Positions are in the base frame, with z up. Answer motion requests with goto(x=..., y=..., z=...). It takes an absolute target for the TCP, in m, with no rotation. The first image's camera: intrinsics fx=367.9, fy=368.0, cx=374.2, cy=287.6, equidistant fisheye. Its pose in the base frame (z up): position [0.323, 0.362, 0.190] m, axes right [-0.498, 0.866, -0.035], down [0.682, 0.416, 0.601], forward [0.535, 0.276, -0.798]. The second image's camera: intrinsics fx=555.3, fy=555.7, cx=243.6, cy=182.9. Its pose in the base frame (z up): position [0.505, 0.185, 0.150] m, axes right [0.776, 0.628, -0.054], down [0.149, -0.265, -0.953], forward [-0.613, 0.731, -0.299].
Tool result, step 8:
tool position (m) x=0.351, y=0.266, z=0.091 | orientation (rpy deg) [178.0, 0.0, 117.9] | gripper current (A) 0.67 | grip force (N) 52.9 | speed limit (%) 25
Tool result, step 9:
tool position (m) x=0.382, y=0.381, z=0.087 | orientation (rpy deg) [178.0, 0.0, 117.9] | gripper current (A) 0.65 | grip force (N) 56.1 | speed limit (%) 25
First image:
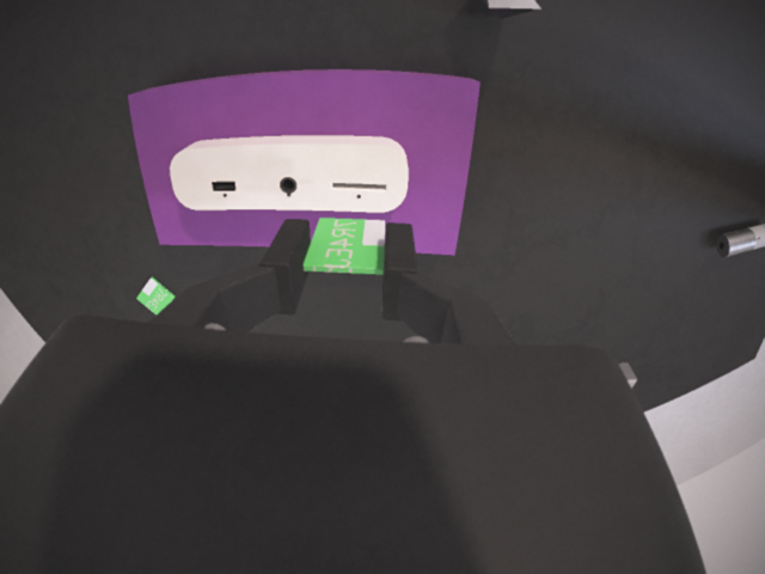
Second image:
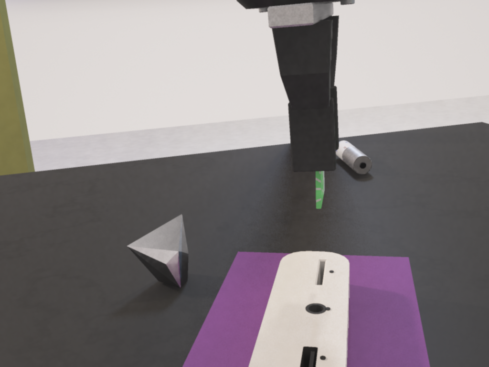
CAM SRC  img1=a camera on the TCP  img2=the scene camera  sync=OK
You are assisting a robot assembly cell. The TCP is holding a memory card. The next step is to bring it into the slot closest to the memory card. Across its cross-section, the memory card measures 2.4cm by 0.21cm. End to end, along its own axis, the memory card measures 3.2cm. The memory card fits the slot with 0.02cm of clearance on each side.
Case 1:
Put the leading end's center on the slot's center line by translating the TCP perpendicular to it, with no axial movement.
goto(x=0.382, y=0.381, z=0.087)
